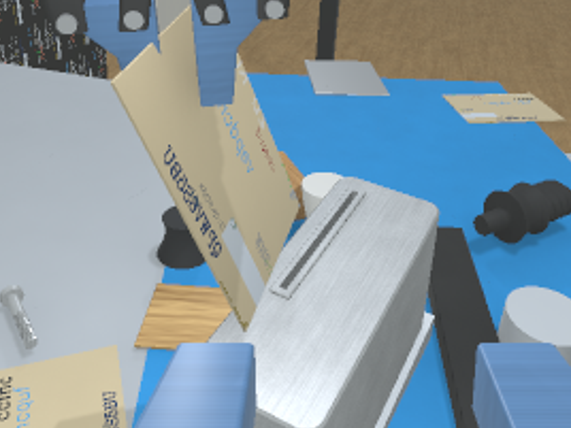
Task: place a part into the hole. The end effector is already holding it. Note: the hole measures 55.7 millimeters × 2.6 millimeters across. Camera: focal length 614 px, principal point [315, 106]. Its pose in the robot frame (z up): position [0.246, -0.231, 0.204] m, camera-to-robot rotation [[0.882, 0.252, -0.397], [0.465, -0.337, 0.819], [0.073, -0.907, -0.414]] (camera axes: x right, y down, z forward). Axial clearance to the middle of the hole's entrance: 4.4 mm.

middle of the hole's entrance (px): [322, 235]
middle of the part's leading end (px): [275, 262]
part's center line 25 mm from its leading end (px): [248, 204]
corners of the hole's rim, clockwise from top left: [352, 190], [358, 192], [286, 289], [278, 286]
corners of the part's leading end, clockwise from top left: [297, 208], [299, 208], [248, 328], [245, 328]
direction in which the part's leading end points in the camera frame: [0.29, 0.83, 0.48]
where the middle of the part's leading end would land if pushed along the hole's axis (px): [275, 272]
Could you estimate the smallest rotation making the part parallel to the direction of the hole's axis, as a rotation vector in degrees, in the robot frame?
[-8, 16, 2]
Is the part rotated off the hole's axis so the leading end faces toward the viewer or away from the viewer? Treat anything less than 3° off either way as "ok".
ok
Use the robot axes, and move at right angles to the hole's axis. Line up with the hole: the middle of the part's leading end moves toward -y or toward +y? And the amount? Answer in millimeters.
23.0 mm +y
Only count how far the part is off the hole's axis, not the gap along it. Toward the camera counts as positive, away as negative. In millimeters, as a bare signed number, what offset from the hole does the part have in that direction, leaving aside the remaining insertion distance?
17.5
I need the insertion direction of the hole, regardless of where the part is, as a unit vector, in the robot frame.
[0.00, 0.13, -0.99]
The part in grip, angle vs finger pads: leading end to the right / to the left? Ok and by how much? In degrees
17° right
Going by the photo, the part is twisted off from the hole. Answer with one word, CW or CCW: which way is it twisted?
CCW
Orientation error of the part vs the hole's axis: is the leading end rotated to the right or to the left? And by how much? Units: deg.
18° right
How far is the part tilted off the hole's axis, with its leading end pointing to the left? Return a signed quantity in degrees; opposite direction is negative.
-18
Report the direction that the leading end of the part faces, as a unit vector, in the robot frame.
[0.28, 0.25, -0.93]
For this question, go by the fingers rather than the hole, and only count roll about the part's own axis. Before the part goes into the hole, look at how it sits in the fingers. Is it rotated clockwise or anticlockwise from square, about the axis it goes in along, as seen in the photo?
It's rotated clockwise from square.
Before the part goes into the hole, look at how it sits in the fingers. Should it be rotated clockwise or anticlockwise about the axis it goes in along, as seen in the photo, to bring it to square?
It should be rotated anticlockwise.
